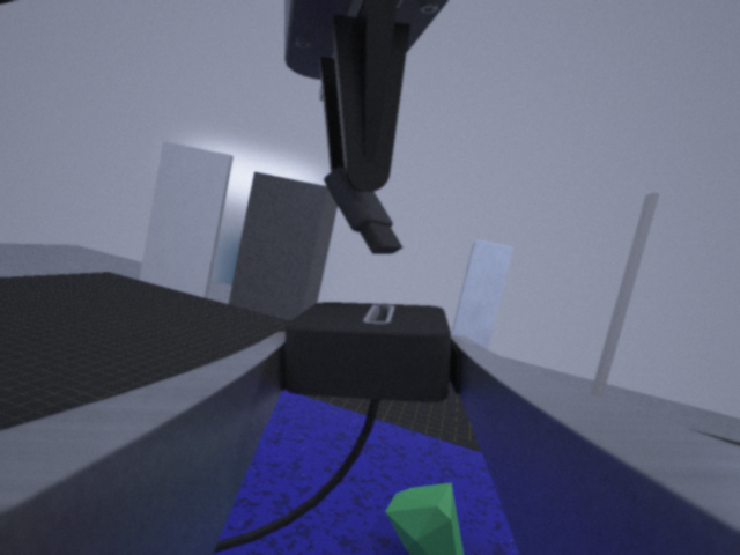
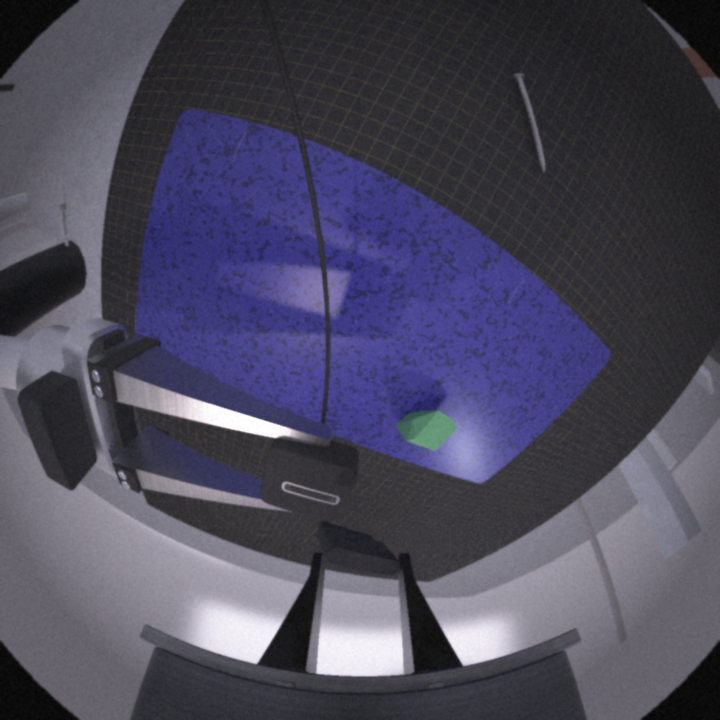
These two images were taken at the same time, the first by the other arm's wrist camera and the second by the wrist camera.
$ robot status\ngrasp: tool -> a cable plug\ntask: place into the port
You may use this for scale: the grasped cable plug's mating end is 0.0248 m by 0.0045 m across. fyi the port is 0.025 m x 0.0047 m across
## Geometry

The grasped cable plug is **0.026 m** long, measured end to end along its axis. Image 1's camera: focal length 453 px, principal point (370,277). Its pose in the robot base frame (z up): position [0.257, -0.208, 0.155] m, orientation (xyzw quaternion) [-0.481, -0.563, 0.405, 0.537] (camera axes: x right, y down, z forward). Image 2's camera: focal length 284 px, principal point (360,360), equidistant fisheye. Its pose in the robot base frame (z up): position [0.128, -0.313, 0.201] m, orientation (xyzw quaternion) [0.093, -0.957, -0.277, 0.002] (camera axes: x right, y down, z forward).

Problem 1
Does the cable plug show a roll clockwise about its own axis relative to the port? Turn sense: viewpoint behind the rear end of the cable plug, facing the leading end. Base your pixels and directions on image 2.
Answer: Yes
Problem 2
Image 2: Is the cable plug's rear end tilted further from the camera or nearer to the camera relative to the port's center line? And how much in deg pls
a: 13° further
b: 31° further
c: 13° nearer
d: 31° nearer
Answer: d
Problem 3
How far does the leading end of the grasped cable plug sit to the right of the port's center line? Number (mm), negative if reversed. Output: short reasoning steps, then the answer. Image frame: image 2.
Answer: Leading end at (345,532), port at (310,493)
Gap along the axis ≈ 16.5 mm
Pushed straight in, it lands at (347,504)
Its miss has a component of 37.5 px to the right
Scale that way ≈ 2.18 px/mm
Offset = 37.5 / 2.18 = 17.2 mm
Final answer: 17.2
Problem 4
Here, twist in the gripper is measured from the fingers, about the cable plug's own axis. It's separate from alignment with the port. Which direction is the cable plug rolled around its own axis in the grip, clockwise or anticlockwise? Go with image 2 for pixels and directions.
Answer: Clockwise
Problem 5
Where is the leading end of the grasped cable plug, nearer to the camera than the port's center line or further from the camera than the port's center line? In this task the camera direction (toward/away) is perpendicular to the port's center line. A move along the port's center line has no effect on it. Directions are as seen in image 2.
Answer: Further
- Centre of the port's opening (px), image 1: (380,313)
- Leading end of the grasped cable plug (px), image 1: (389,250)
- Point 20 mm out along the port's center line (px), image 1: (382,240)
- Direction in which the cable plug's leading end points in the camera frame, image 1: [0.51, 0.86, -0.11]
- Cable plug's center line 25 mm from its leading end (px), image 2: (364,561)
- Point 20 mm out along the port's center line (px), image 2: (303,528)
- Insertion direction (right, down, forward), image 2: [0.01, -0.36, 0.93]
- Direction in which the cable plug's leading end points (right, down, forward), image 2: [-0.30, 0.14, 0.94]
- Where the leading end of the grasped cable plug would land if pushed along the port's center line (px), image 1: (387,303)
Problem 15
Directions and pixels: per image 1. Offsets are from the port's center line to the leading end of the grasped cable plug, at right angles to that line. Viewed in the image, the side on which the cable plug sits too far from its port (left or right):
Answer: Right
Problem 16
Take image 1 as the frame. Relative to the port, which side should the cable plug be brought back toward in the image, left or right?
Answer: Left
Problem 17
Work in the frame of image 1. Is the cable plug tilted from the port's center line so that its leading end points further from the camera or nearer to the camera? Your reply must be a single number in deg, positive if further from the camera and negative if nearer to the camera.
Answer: -13
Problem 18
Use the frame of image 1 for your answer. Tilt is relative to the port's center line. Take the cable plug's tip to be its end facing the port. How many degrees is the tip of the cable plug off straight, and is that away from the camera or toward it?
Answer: 13°, toward the camera
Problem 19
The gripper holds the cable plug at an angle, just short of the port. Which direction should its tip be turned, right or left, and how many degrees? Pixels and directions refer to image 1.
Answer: Left, 32 degrees
